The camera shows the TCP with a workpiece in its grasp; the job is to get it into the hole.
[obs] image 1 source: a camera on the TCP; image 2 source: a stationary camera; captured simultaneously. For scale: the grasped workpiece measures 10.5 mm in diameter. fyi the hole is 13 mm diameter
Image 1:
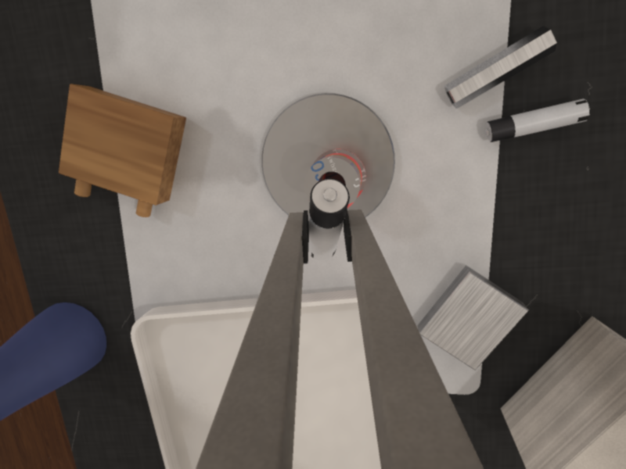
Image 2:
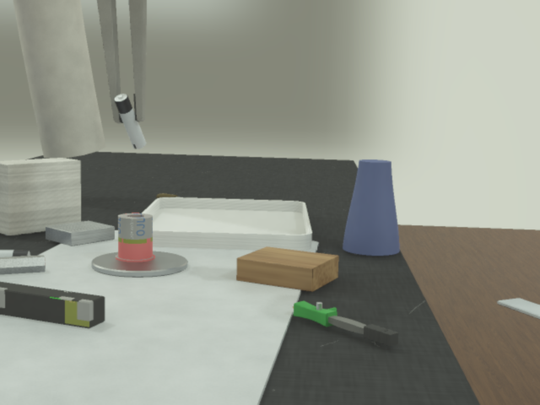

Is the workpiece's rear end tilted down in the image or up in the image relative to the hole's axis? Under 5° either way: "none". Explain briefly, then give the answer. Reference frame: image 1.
Tip at (321, 247)
30 mm back along its center line: (326, 215)
If it were straight, that would be at (309, 274)
The difference has a component of 54.4 px up in the image
At about 3.28 px/mm, that's 54.4 / 3.28 = 16.6 mm
Its rear end leans asin(16.6 / 30) = 34° that way, so its tip points down in the image
Final answer: Up
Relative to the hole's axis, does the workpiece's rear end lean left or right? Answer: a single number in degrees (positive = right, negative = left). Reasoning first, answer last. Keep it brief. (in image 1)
Tip at (321, 247)
30 mm back along its center line: (326, 215)
If it were straight, that would be at (309, 274)
The difference has a component of 15.2 px right
At about 3.38 px/mm, that's 15.2 / 3.38 = 4.5 mm
Its rear end leans asin(4.5 / 30) = 9° that way, so its tip points left
Final answer: +9
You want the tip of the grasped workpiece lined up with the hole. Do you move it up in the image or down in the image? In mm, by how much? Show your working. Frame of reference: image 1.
Tip at (321, 247), hole at (331, 185)
Gap along the axis ≈ 52.1 mm
Pushed straight in, it lands at (335, 217)
Its miss has a component of 31.8 px down in the image
Scale that way ≈ 2.12 px/mm
Offset = 31.8 / 2.12 = 15.0 mm
Final answer: Up, 15.0 mm
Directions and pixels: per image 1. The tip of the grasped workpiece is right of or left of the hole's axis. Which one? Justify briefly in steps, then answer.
Tip at (321, 247), hole at (331, 185)
Gap along the axis ≈ 52.1 mm
Pushed straight in, it lands at (335, 217)
Its miss has a component of 4.0 px right
Scale that way ≈ 2.14 px/mm
Offset = 4.0 / 2.14 = 1.9 mm
Final answer: Right
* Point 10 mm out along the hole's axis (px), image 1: (329, 188)
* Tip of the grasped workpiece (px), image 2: (139, 145)
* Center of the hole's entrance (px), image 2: (135, 215)
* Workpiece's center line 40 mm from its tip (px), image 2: (122, 102)
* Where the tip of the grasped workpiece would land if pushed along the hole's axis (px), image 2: (139, 212)
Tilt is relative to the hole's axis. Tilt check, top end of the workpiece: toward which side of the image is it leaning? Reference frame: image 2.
Left
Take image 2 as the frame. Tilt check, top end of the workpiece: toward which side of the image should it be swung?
Right
